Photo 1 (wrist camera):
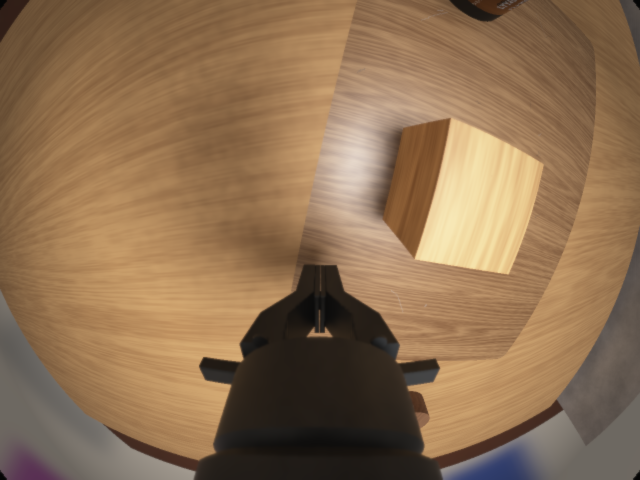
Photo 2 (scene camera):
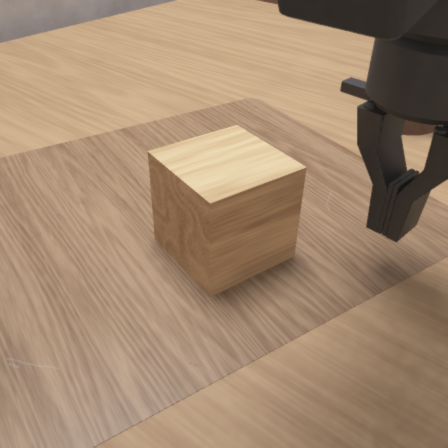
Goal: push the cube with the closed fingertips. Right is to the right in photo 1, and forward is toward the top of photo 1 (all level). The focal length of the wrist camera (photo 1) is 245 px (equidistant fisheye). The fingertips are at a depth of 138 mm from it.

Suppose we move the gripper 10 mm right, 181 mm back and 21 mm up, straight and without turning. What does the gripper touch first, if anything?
Nothing

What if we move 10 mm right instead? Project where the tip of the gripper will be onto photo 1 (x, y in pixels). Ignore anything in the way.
(338, 282)

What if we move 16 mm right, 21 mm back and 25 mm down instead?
(342, 289)

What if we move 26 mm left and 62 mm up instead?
(248, 364)

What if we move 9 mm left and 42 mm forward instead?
(301, 209)

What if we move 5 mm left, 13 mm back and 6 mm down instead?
(312, 294)

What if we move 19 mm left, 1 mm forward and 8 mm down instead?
(288, 274)

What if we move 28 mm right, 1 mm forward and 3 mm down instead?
(367, 278)
